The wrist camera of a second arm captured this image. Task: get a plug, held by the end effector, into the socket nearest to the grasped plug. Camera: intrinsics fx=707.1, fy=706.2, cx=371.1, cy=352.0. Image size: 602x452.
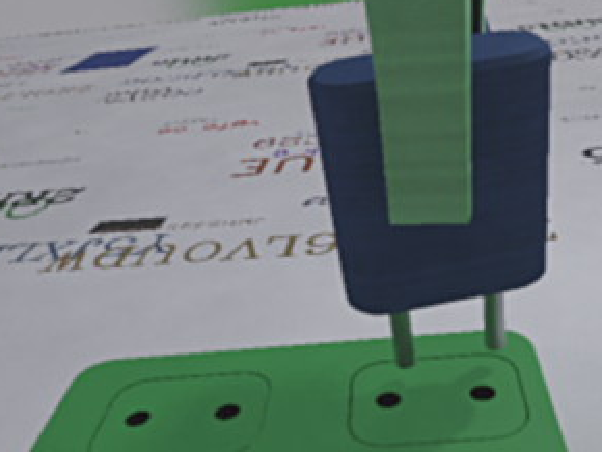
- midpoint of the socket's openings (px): [435, 396]
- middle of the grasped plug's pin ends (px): [450, 355]
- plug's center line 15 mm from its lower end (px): [445, 295]
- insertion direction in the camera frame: [0.10, 0.82, 0.56]
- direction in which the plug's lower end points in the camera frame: [0.13, 0.79, 0.60]
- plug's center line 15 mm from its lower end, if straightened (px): [447, 292]
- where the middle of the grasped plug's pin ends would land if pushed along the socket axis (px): [451, 370]
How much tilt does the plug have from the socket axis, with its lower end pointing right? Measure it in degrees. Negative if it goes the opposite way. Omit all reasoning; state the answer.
+1
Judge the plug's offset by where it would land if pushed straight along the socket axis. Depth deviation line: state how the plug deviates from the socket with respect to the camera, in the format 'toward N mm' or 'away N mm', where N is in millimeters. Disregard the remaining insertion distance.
away 9 mm
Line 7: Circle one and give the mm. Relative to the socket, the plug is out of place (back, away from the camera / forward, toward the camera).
Back, away from the camera, 9 mm
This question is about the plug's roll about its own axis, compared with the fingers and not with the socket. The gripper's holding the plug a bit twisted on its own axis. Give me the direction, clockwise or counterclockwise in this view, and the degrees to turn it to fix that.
Clockwise, 19°
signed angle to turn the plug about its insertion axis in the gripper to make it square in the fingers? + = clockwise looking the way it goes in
+19°
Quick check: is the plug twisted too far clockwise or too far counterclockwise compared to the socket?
counterclockwise
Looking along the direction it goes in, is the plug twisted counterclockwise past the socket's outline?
Yes.
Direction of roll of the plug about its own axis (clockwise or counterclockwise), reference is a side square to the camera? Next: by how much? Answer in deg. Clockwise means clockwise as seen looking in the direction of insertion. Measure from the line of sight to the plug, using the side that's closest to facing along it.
11° counterclockwise
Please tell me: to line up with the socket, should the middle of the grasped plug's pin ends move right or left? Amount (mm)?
4 mm left
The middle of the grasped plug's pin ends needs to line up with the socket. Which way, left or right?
left
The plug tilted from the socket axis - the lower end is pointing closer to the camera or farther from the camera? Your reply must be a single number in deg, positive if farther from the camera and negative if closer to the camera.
+3
